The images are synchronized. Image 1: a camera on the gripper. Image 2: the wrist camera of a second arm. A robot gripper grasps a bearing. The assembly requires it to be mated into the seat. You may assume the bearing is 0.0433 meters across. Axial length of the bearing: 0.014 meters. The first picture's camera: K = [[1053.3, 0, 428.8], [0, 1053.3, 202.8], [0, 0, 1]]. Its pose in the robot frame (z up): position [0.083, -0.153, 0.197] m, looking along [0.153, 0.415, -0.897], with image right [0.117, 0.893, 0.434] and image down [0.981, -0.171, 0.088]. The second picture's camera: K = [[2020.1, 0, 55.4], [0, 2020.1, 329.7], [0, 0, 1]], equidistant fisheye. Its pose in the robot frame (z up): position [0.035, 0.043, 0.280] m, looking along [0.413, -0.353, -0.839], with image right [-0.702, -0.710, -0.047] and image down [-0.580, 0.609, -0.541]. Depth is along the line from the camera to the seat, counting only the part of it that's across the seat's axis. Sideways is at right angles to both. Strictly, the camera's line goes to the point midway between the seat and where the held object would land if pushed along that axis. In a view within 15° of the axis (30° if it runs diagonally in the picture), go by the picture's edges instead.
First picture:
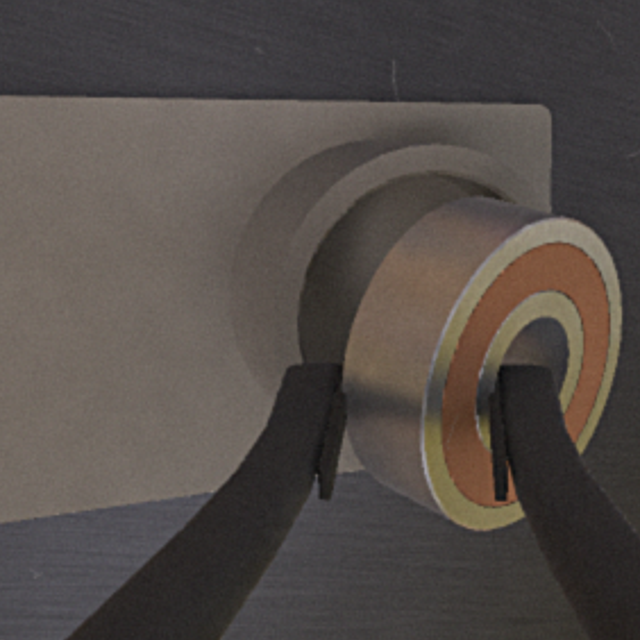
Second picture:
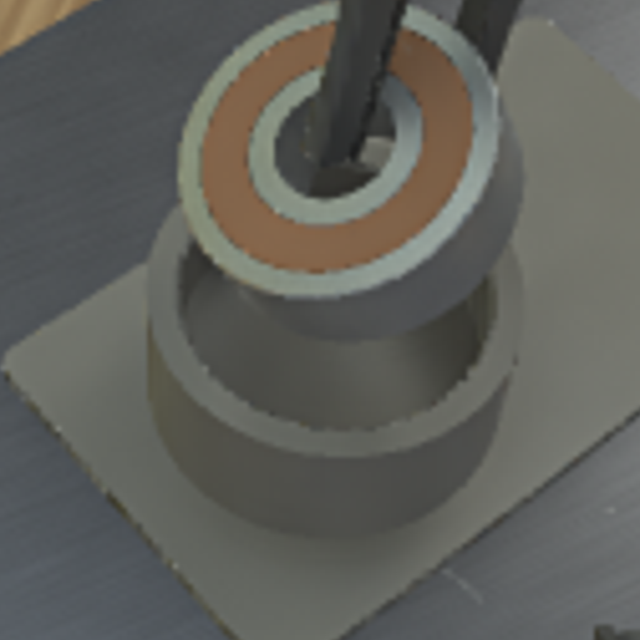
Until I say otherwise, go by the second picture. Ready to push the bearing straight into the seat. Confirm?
No. Tilt the bearing's rear end 20.5 degrees right and 11.2 degrees away from the camera, pivoting on its leading end. Move the bearing 2.4 mm left and 4.5 mm towards the camera. Then slide it straight in.
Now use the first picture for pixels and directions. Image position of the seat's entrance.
(432, 311)
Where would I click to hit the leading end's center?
(453, 344)
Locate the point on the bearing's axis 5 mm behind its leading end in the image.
(480, 355)
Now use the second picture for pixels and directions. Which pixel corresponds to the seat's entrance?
(336, 289)
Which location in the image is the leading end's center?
(366, 192)
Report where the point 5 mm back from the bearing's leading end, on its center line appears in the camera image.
(355, 175)
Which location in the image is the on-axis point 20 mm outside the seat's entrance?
(347, 204)
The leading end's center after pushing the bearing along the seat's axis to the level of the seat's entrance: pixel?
(357, 265)
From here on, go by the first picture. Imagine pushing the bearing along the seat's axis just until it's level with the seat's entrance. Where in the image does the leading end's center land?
(404, 322)
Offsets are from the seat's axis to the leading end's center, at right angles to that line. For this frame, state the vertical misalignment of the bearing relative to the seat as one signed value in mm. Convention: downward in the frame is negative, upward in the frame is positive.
-3.3 mm
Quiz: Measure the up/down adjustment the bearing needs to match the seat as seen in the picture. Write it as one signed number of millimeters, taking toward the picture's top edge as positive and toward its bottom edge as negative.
+3.3 mm
